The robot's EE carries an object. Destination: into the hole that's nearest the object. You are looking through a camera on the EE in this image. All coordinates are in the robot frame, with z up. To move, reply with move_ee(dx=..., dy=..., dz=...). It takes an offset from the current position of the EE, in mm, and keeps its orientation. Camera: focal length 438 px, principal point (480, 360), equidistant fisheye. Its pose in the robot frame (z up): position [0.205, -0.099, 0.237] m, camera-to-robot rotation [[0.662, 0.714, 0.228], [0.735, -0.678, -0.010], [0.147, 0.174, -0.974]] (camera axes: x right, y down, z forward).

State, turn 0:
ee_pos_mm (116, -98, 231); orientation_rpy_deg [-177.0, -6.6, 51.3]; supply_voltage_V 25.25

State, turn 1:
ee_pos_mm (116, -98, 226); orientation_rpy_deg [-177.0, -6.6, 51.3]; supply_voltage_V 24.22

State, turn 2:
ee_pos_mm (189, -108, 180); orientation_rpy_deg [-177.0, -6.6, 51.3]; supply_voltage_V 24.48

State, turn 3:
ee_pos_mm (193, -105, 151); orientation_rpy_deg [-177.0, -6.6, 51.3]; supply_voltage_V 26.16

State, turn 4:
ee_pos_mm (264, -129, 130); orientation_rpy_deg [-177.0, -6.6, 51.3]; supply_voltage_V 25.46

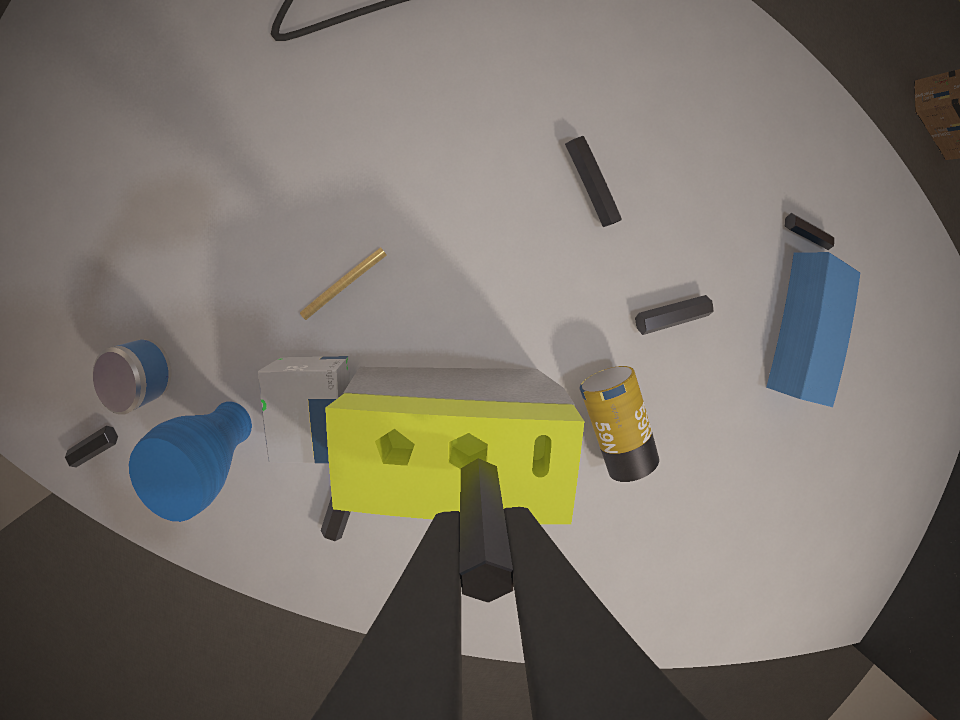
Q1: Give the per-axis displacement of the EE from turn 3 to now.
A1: (71, -24, -21)
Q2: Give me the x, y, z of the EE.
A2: (264, -129, 130)
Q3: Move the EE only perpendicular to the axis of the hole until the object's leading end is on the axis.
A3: move_ee(dx=-4, dy=-2, dz=-1)
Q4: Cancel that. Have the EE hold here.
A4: move_ee(dx=0, dy=0, dz=0)
